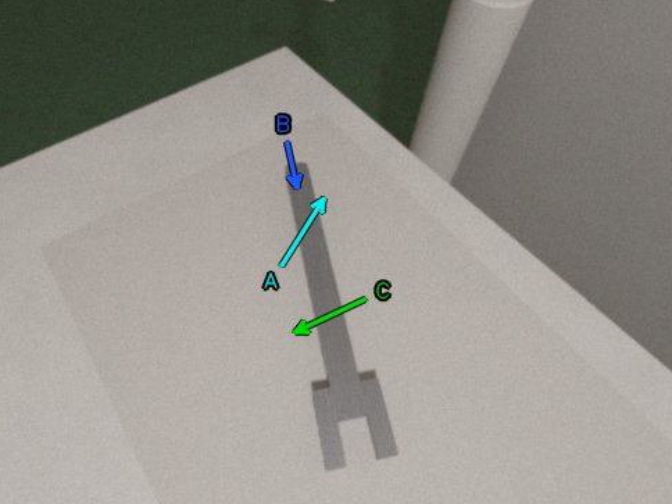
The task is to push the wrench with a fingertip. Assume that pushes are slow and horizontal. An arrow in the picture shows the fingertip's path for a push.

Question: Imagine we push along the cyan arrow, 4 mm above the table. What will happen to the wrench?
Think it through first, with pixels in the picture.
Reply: The push goes from [282, 265] to [323, 199].
In the picture, it goes mostly up.
The center of mass is at [325, 300].
The push's line passes left of the center of mass.
Pushing up, left of the center of mass, turns it clockwise.
Answer: It slides, and turns clockwise by about 15° (seen from above).
